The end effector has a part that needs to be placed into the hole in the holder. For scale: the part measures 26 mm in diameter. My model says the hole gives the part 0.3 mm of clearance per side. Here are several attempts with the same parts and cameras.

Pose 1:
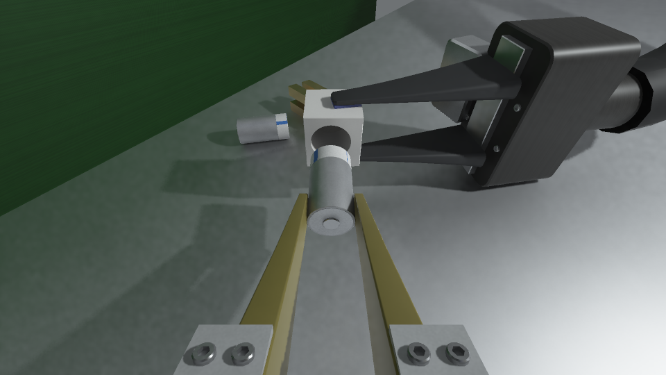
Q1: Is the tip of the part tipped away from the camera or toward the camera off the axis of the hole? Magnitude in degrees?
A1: Toward, 0.4 degrees
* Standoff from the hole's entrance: 10.1 mm

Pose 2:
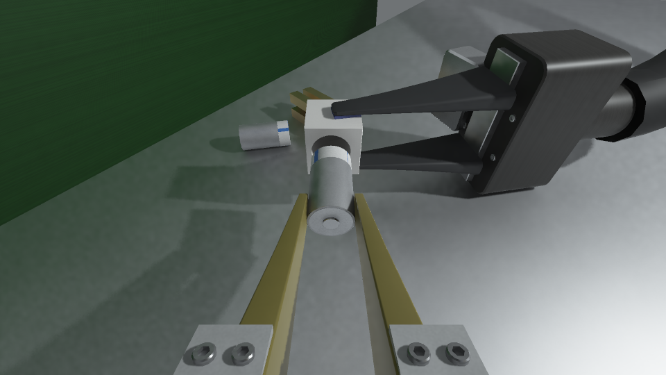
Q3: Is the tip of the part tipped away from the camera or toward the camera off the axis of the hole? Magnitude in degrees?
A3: 0.0 degrees
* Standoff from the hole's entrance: 10.1 mm

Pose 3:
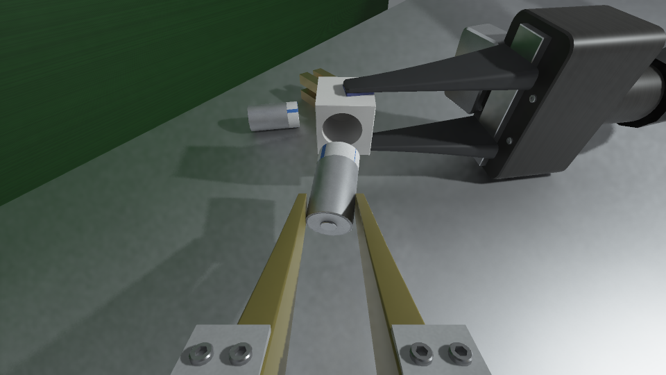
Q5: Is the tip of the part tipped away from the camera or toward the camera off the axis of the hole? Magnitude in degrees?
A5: Toward, 6.8 degrees
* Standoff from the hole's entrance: 16.7 mm

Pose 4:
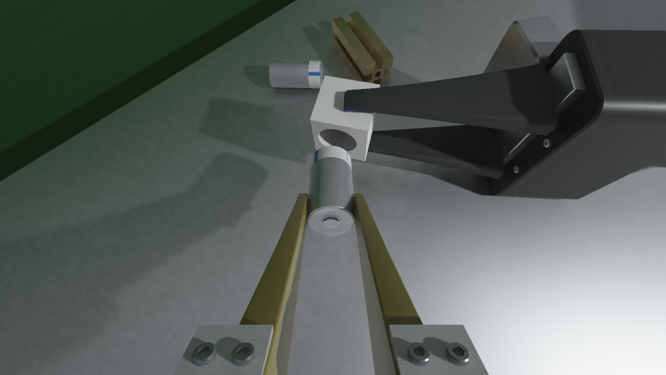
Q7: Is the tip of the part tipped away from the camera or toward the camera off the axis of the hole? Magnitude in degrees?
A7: Away, 24.7 degrees
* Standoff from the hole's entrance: 15.8 mm

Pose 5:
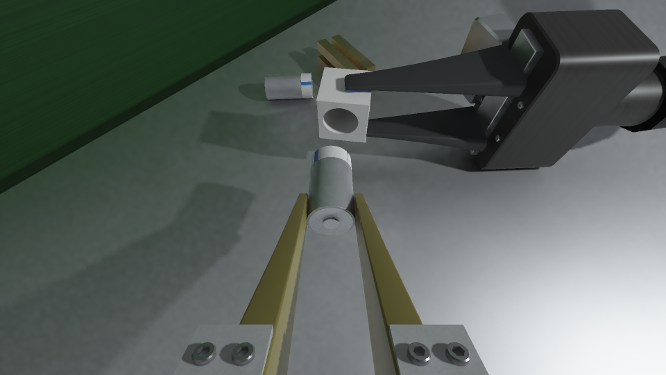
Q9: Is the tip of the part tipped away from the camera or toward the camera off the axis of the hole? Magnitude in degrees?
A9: Away, 14.2 degrees
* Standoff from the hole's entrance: 41.5 mm

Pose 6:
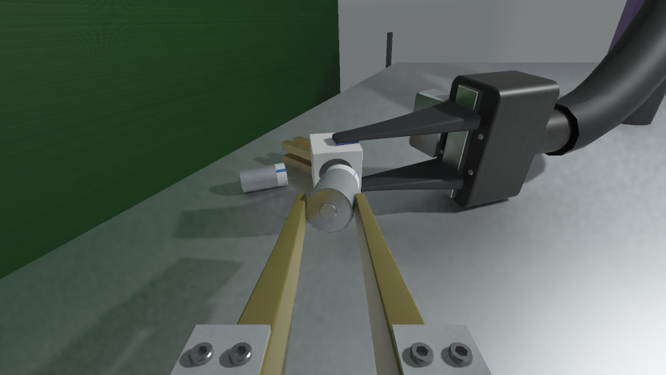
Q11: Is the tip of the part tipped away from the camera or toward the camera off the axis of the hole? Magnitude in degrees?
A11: Away, 18.4 degrees
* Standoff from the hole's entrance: 25.8 mm

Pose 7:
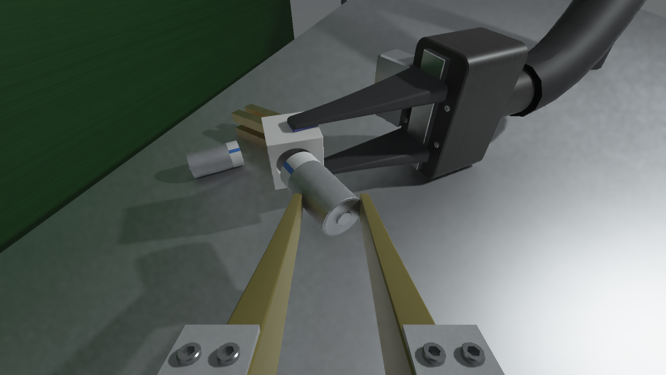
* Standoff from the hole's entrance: 14.2 mm

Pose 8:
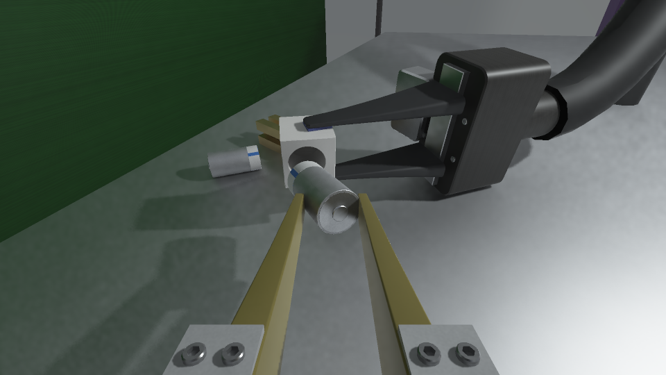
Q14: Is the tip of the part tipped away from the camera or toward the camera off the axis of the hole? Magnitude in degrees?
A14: Away, 11.9 degrees
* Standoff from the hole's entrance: 15.1 mm
